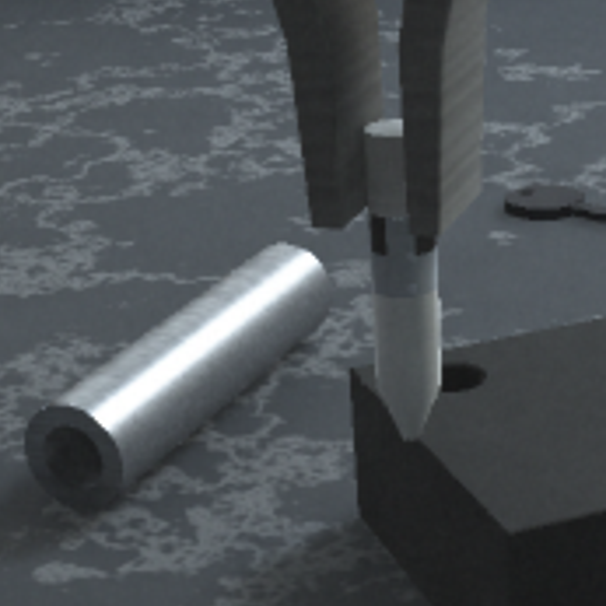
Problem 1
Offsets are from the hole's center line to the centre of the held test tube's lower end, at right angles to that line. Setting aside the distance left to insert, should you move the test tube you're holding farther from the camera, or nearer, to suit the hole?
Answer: Farther
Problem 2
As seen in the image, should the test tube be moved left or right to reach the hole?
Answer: Right
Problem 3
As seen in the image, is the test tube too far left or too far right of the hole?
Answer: Too far left
